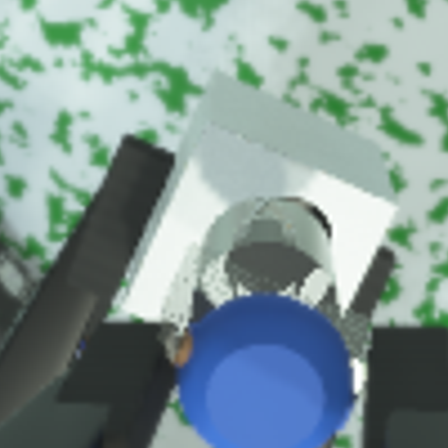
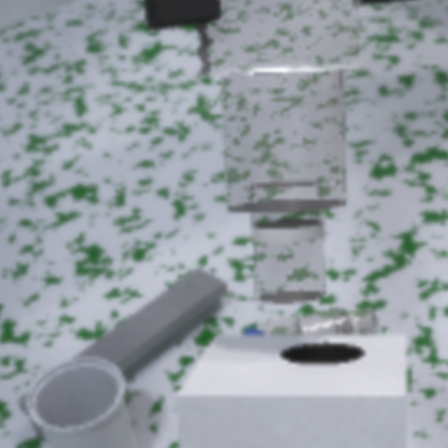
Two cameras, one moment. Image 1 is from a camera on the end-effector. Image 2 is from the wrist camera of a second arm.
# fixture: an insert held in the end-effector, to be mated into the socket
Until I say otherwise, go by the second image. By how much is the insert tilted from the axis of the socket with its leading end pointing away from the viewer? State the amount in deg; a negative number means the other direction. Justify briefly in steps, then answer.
If it were straight, the insert would be seen about 78° from end-on
It's seen about 79° from end-on
Its tail end leans 79 - 78 = 1° away from the viewer, so its leading end points toward the viewer
Final answer: -1

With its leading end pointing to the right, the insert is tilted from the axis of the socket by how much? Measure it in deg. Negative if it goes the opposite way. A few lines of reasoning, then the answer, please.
Leading end at (291, 296)
30 mm back along its center line: (282, 84)
If it were straight, that would be at (286, 84)
The difference has a component of 4.5 px to the left
At about 7.34 px/mm, that's 4.5 / 7.34 = 0.6 mm
Its tail end leans asin(0.6 / 30) = 1° that way, so its leading end points to the right
Final answer: 1

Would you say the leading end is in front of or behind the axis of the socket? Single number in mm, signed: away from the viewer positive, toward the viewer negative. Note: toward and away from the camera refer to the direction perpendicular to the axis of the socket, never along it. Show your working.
The second image: leading end at (291, 296), socket at (322, 353)
The first image: leading end at (265, 232), socket at (288, 238)
Let g be the gap along the axis, d the offset away from the second image's camera, and s the offset to the right in the second image
s ≈ -4.2 mm
In the second image it looks 8.2 mm out along the axis: 0.96 g + 0.26 d = 8.2
In the first image it looks -1.0 mm out along the axis: 0.31 g - 0.87 d + 0.38 s = -1.0
Solving: g = 8.0 mm, d = 2.2 mm
Final answer: 2.2
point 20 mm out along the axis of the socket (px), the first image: (292, 288)
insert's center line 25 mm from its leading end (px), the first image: (265, 293)
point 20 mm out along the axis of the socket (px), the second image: (319, 213)
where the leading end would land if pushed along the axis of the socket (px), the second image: (292, 350)
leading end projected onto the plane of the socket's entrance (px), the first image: (265, 215)
